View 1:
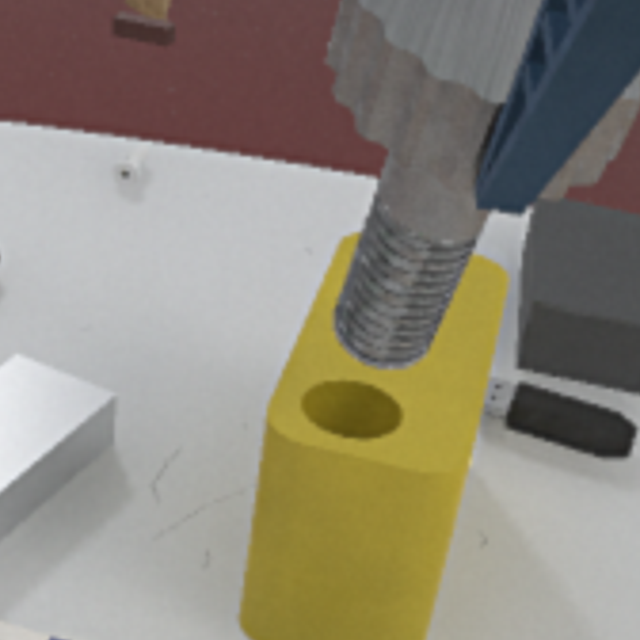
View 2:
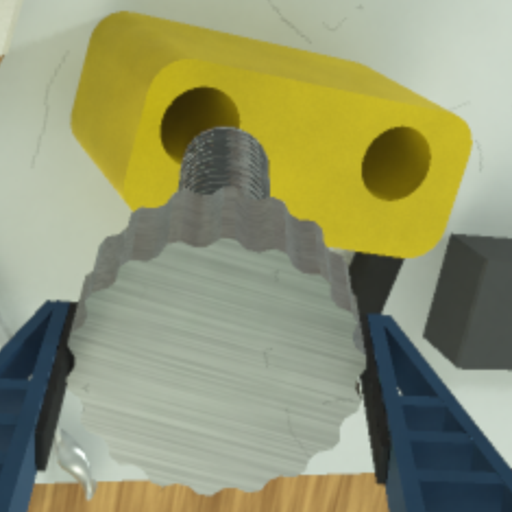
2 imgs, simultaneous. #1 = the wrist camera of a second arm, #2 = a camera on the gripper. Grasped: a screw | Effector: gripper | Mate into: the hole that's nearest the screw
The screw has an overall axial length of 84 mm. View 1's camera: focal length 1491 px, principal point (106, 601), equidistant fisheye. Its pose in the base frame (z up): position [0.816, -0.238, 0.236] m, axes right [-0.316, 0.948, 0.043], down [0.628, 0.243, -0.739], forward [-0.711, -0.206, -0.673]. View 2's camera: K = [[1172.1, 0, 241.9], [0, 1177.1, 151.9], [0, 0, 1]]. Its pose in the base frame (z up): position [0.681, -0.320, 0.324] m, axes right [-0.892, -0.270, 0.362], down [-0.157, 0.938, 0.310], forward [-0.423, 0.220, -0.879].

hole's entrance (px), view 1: (352, 408)
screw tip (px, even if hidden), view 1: (381, 330)
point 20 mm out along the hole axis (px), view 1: (366, 322)
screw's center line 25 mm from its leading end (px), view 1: (414, 247)
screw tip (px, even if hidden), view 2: (225, 165)
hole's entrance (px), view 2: (200, 127)
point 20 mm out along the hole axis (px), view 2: (230, 154)
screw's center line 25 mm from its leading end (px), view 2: (223, 213)
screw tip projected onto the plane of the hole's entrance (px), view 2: (197, 139)
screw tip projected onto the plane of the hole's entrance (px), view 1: (367, 412)
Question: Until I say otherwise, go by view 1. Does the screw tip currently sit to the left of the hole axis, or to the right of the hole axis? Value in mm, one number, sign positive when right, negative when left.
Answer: 3
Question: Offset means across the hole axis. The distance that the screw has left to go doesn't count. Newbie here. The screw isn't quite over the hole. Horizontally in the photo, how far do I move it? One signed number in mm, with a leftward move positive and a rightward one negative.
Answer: +3 mm
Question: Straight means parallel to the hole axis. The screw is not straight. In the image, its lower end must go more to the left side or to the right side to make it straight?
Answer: right
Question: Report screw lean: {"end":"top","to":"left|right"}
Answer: {"end":"top","to":"right"}
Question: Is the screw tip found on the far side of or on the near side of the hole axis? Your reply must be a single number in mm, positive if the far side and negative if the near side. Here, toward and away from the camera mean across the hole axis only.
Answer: 0
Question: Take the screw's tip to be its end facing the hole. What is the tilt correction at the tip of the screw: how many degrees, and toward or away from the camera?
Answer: 20.5° toward the camera
